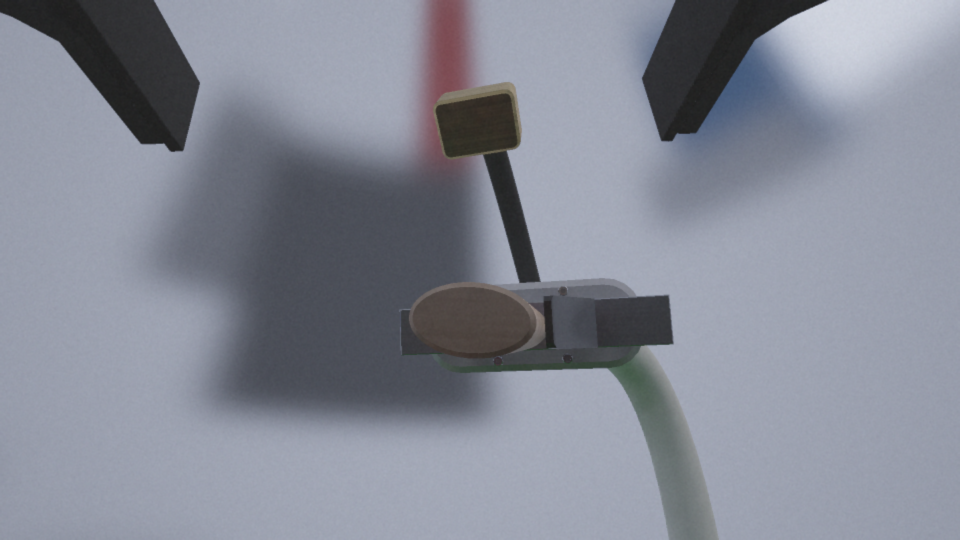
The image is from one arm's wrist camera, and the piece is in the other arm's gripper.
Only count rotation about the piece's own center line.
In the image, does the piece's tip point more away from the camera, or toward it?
toward
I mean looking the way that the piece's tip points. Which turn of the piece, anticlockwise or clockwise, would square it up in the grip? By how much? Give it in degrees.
6° clockwise
